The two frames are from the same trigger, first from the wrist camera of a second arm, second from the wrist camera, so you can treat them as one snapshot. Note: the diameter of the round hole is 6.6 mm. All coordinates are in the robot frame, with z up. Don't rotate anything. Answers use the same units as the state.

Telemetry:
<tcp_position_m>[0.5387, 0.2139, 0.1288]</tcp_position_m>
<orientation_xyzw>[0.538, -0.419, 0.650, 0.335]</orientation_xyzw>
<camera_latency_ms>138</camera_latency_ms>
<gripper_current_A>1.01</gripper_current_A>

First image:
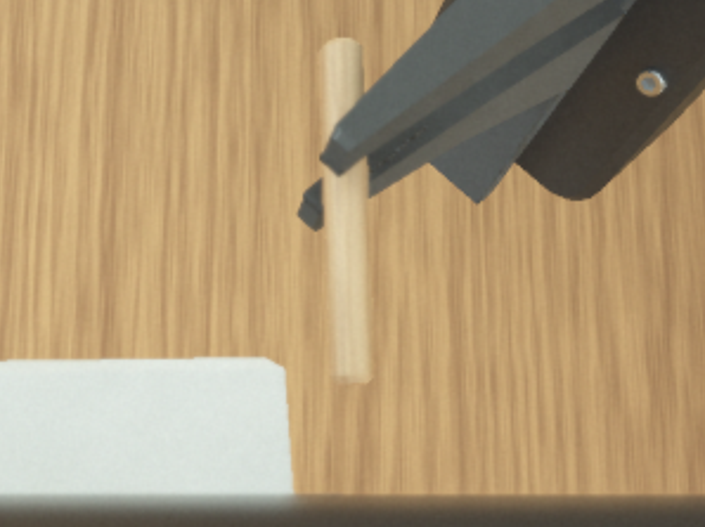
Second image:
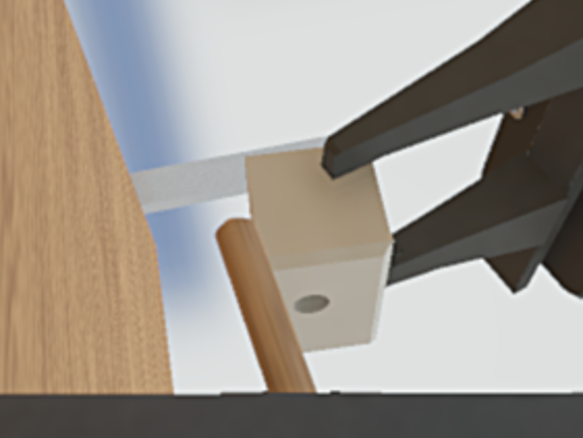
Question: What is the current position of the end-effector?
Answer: [0.5387, 0.2139, 0.1288]
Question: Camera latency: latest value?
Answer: 138 ms
